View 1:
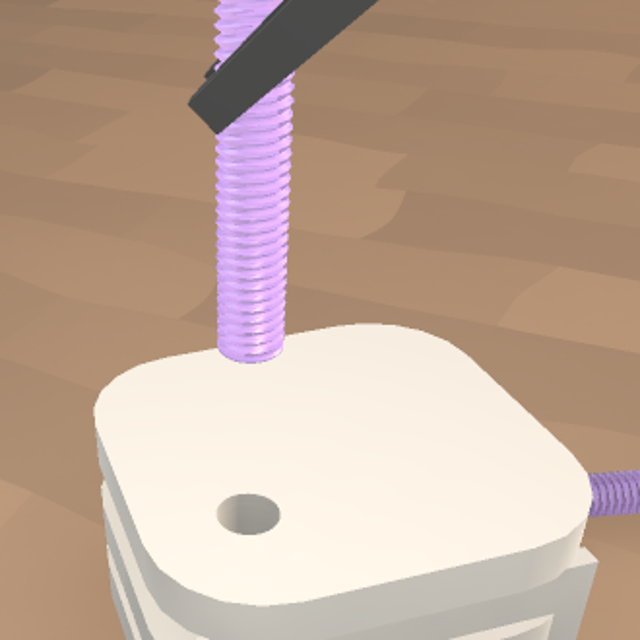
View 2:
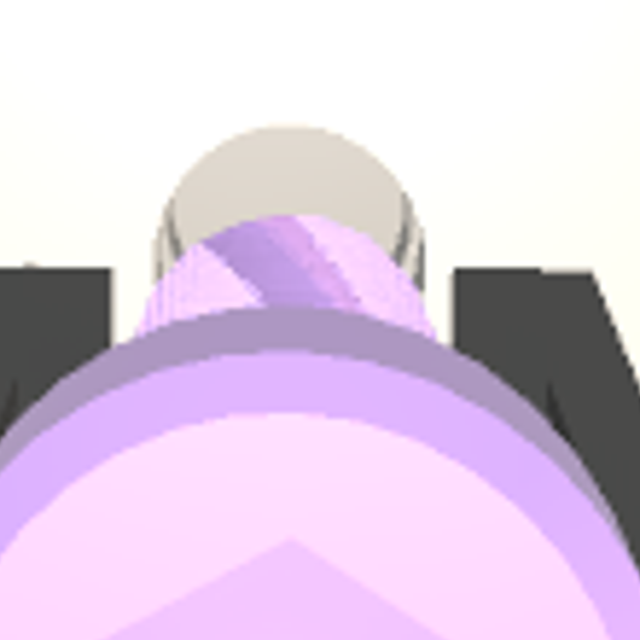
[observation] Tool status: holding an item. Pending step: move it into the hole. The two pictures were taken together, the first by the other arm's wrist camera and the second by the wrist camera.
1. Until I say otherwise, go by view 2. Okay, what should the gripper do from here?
It's lined up and straight, so slide it straight in.
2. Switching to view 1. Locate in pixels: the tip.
x=250, y=347
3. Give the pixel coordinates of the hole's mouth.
x=248, y=513
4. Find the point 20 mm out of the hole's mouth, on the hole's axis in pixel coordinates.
x=250, y=386
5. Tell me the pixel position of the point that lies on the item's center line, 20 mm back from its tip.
x=252, y=183
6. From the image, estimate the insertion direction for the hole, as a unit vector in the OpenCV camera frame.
[0.06, 0.82, 0.57]
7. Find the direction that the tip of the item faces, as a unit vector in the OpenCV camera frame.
[0.06, 0.81, 0.58]
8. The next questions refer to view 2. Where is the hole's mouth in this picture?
x=289, y=264
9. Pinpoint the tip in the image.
x=286, y=370
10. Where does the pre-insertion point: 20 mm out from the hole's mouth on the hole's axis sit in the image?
x=290, y=344
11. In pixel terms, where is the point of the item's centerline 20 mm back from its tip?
x=284, y=495
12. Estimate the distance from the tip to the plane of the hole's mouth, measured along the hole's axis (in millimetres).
26
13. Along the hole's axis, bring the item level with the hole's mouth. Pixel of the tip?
x=285, y=264
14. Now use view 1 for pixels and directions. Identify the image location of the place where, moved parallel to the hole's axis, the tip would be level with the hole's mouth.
x=248, y=514
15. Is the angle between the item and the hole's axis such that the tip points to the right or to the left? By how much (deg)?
0.1° left
